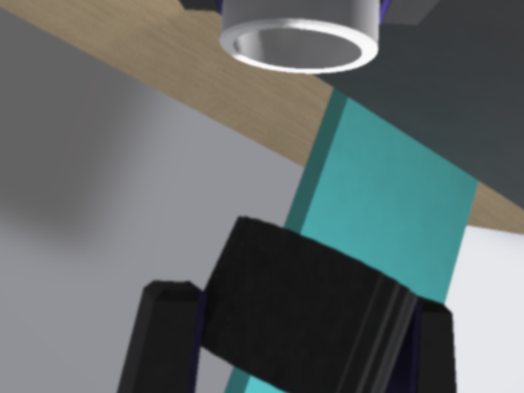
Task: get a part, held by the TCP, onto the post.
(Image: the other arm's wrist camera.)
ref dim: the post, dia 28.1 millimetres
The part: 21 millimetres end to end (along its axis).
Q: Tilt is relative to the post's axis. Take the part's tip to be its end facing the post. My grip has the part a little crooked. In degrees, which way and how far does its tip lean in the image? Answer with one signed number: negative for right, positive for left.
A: -19°
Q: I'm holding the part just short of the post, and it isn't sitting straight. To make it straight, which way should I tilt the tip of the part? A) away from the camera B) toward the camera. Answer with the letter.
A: B
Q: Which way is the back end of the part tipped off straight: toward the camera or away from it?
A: The back end is tipped toward the camera.
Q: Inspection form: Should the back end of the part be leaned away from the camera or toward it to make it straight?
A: The back end should be leaned 7° away from the camera.
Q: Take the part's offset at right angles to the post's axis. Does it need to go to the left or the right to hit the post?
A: left
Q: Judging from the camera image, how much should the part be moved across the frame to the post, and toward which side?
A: 7.1 mm toward the left
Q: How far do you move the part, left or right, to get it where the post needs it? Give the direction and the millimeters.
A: 7.1 mm left
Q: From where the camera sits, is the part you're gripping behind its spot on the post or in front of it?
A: Behind
